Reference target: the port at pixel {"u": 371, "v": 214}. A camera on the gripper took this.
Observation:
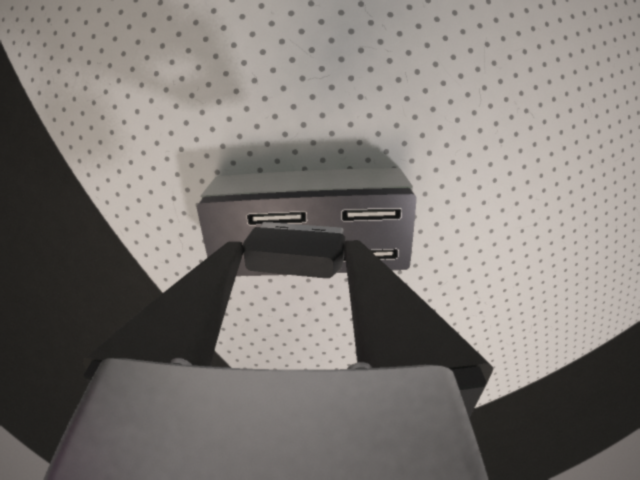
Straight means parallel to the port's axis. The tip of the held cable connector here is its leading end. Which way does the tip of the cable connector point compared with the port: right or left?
Right
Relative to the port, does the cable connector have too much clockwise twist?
Yes.
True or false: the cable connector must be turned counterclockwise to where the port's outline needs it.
True
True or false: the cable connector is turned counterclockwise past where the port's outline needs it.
False
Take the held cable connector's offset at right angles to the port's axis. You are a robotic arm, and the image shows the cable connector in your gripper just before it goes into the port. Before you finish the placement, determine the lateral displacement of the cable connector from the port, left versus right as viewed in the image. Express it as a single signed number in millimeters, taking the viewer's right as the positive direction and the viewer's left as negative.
-34.7 mm
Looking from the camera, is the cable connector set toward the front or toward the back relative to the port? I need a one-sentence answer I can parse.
It is set toward the front.
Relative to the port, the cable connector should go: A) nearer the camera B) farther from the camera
B
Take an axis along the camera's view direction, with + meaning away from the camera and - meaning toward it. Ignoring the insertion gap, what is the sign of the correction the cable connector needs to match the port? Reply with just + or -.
+
